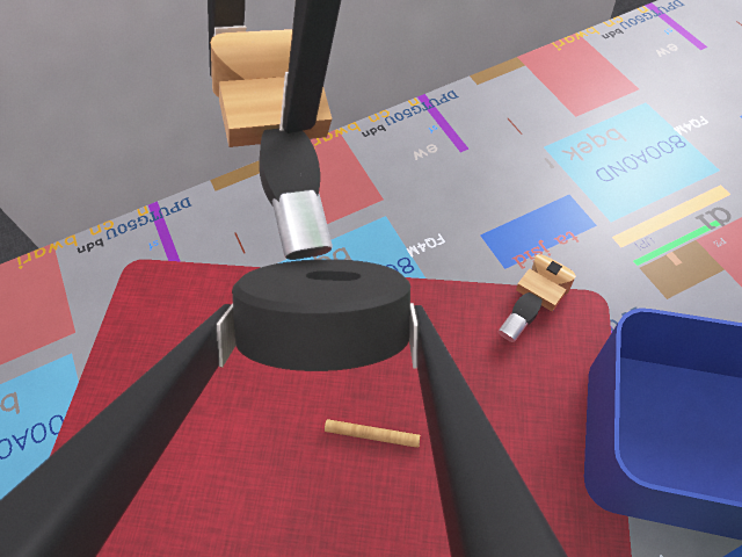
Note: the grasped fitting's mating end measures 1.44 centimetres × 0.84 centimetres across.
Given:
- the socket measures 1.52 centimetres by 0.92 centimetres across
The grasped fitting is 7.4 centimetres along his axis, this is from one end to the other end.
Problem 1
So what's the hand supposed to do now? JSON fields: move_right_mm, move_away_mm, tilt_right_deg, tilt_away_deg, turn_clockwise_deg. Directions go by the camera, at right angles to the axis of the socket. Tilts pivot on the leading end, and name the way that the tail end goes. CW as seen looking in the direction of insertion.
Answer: {"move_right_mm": 6.6, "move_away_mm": -15.1, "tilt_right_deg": 12, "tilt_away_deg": -32, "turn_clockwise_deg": 27}
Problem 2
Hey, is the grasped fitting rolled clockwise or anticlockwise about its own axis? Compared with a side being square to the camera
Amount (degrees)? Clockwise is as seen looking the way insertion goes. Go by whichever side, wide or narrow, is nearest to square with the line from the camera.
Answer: 12.0° anticlockwise
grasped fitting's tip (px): (308, 253)
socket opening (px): (333, 275)
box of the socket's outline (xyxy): [305, 270, 361, 280]
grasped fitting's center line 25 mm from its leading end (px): (290, 176)
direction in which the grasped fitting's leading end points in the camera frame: [0.25, 0.93, -0.26]
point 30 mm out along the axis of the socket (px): (331, 162)
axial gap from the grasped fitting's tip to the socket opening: 2.9 mm
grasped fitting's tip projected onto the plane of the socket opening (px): (309, 262)
